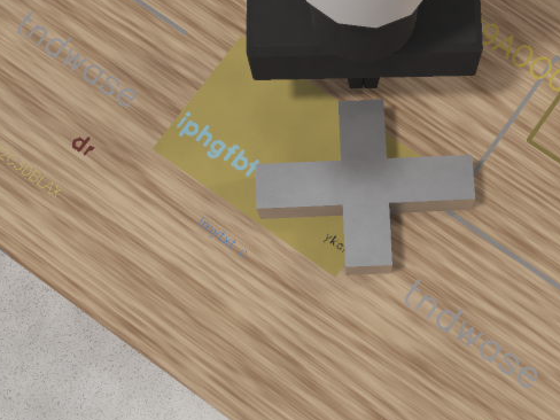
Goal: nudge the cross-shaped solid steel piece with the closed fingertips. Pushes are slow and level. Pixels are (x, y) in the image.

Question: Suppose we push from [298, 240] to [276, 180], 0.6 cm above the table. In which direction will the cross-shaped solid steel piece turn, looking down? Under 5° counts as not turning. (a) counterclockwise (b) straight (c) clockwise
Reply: c
